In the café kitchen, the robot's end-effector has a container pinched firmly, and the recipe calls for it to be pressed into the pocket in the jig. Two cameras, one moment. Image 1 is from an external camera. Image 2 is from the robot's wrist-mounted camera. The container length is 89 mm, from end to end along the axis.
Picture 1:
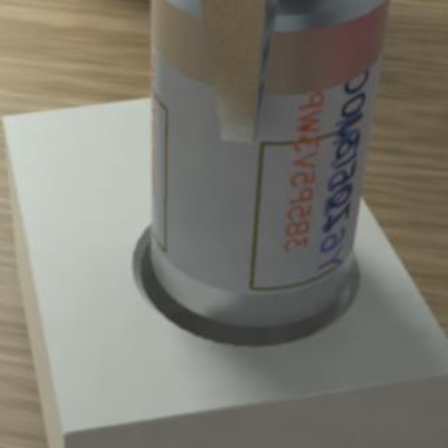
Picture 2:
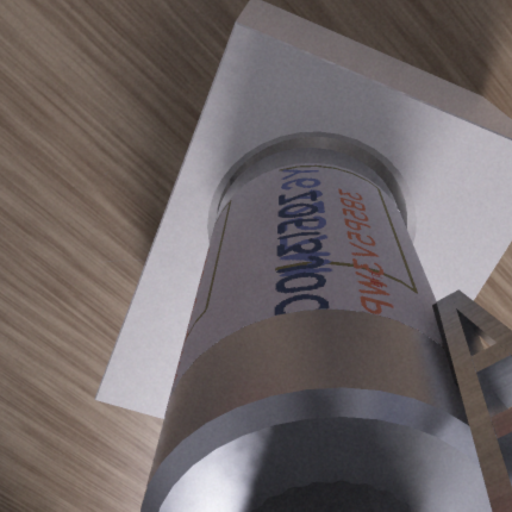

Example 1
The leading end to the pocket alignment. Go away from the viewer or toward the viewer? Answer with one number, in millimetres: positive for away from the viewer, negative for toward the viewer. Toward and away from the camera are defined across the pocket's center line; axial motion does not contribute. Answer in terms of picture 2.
0.4
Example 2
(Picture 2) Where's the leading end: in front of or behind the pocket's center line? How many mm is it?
In front, 0.4 mm
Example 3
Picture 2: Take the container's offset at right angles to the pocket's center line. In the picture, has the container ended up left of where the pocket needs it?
Yes
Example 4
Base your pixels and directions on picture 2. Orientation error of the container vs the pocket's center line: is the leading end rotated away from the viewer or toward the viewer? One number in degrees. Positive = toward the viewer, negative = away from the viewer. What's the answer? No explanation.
0
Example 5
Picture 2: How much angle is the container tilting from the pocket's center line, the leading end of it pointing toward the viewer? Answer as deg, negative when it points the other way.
0
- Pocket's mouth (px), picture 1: [244, 264]
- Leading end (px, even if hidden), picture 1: [249, 262]
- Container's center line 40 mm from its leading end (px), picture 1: [259, 122]
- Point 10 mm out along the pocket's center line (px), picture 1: [246, 231]
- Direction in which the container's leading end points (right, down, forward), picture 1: [0.04, 0.80, 0.60]
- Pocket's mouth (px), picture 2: [312, 230]
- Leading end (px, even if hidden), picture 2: [308, 229]
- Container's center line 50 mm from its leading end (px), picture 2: [318, 378]
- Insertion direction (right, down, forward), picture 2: [-0.04, -0.37, 0.93]
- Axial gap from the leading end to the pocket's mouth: 0.2 mm
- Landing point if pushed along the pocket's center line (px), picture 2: [308, 229]
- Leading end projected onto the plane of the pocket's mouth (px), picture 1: [249, 262]
